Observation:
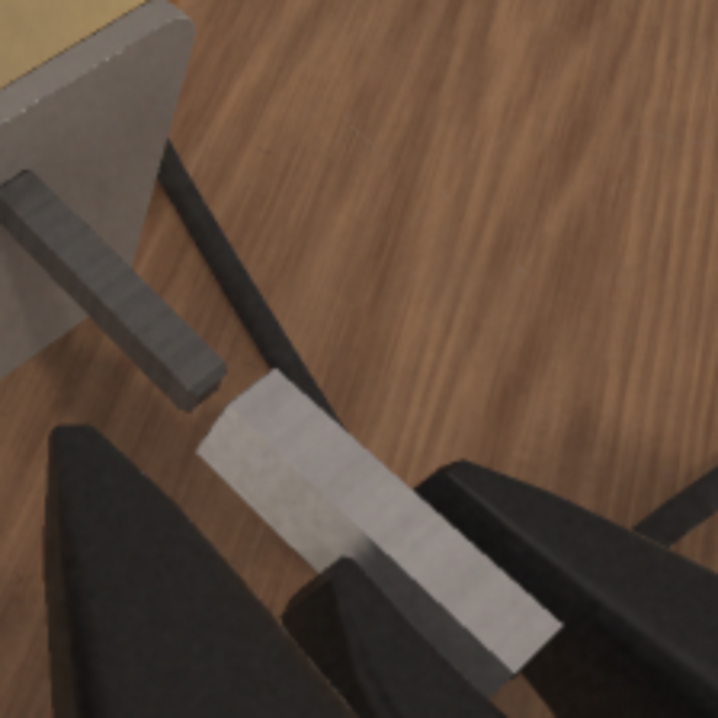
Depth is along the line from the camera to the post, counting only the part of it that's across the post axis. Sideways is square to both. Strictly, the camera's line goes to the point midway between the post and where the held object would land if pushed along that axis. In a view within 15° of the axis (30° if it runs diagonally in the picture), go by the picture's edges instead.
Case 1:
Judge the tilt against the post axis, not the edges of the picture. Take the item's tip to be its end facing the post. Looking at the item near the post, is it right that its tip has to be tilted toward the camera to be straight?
Yes

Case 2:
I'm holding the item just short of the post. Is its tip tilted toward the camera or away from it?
Away from the camera.

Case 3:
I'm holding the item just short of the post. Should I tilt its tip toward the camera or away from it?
Toward the camera.

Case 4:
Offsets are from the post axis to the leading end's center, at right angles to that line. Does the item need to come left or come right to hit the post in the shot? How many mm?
Left, 1 mm

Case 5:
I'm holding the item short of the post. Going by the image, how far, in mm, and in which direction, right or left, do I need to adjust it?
1 mm, left

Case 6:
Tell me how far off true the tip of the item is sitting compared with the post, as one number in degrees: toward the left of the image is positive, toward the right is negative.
2°

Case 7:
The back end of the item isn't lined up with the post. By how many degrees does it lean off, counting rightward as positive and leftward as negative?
+2°

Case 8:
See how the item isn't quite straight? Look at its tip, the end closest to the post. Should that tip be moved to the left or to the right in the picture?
Right
